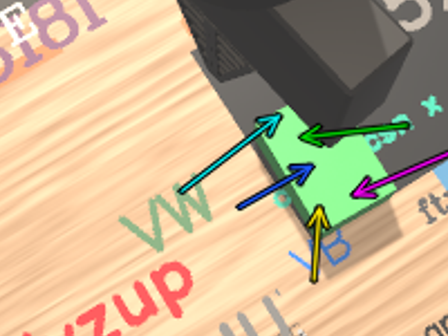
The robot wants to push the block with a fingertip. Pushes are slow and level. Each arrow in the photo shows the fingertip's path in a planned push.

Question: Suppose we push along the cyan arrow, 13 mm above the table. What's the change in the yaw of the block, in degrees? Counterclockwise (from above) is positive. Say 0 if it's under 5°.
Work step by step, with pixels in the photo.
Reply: The push goes from [181, 191] to [278, 116].
In the photo, it goes mostly right.
The center of mass is at [322, 161].
The push's line passes above the center of mass.
Pushing right, above the center of mass, turns it clockwise.
Answer: -29
